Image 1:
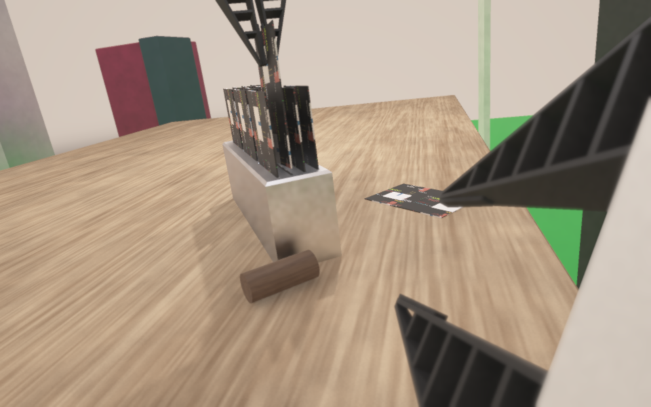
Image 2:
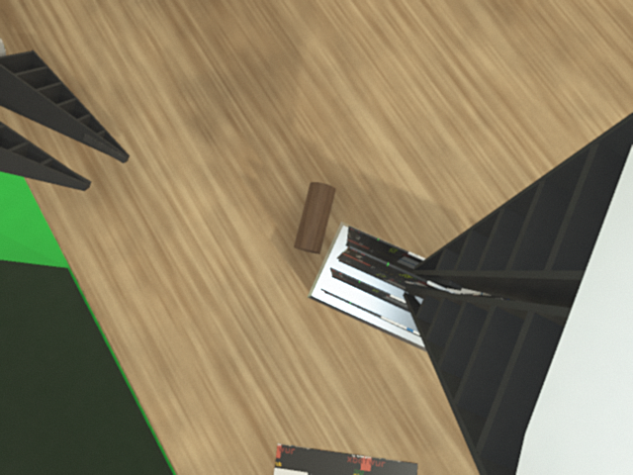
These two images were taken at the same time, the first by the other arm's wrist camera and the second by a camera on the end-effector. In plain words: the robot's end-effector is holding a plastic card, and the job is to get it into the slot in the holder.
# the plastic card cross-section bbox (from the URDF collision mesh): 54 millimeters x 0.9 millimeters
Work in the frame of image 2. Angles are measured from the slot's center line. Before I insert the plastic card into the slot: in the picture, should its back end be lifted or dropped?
Lifted

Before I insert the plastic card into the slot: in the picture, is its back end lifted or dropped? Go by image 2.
Dropped

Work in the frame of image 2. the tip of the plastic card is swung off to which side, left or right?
left

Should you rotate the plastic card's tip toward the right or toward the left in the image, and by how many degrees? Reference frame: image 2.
Toward the right, 3°

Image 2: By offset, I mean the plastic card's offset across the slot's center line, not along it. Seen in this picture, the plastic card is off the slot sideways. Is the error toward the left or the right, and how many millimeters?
Toward the left, 1.6 mm

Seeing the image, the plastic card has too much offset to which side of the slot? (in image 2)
The left

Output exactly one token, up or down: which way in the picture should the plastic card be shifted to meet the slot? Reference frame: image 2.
down

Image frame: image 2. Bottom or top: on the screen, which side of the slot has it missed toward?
top

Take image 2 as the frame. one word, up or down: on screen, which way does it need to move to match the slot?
down
